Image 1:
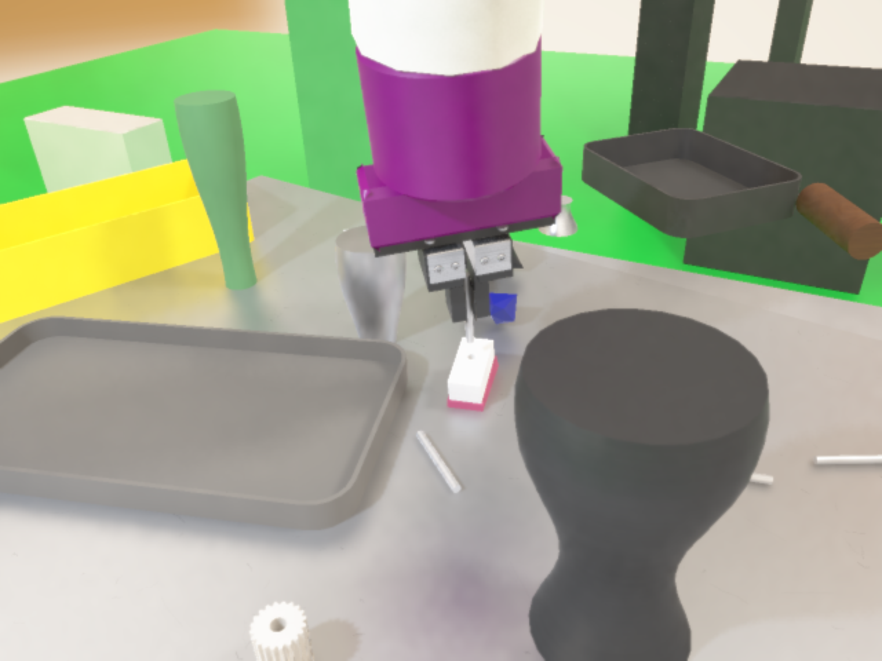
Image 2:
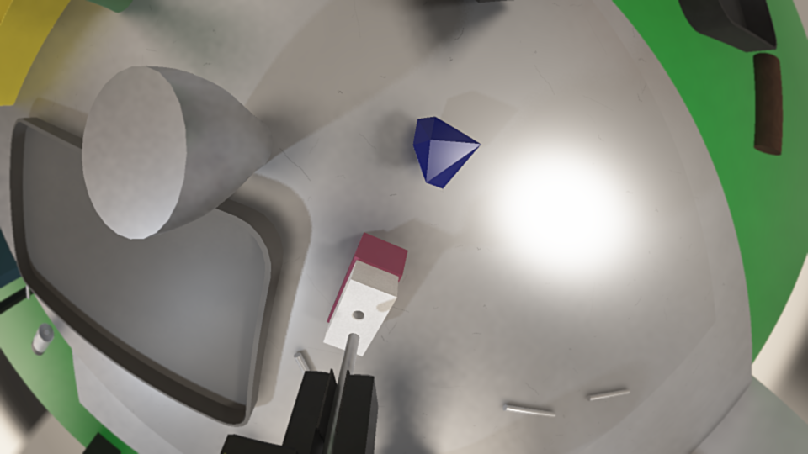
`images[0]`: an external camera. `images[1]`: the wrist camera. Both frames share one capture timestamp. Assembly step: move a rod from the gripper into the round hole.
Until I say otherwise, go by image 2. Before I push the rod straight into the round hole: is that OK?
Yes. It's lined up and straight, so guide it straight in.

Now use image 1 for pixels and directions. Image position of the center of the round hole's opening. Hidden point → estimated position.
(471, 356)

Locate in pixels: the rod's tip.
(470, 341)

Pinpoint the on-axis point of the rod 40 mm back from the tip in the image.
(465, 282)

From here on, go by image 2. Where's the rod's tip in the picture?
(353, 337)

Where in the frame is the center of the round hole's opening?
(358, 315)

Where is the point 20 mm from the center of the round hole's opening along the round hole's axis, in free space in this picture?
(349, 355)

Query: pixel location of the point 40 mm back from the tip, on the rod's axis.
(332, 441)

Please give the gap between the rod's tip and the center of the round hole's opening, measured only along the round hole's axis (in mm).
11.4 mm

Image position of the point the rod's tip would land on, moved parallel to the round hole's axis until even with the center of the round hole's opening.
(358, 315)

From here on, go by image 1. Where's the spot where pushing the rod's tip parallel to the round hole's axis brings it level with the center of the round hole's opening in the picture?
(471, 356)
